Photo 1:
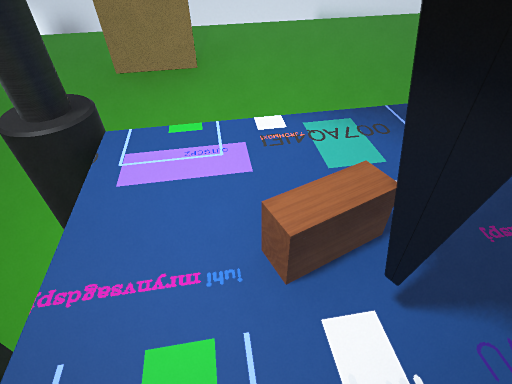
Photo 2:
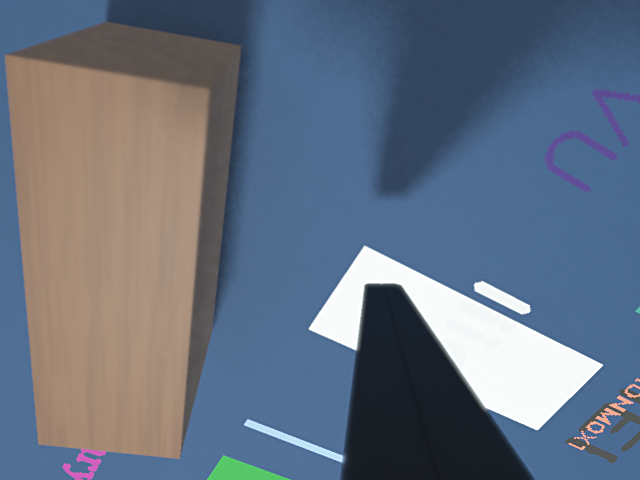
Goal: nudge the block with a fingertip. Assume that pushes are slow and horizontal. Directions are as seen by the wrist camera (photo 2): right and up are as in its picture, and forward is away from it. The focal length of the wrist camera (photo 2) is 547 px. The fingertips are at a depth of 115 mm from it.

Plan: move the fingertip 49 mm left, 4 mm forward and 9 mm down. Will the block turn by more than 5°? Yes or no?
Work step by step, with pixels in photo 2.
The push goes from (380, 294) to (153, 336).
In photo 2, it goes mostly left.
The center of mass is at (142, 239). Projected to the push's height, it's at (133, 254).
The push's line passes below the center of mass.
Pushing left, below the center of mass, turns it clockwise.
Answer: Yes
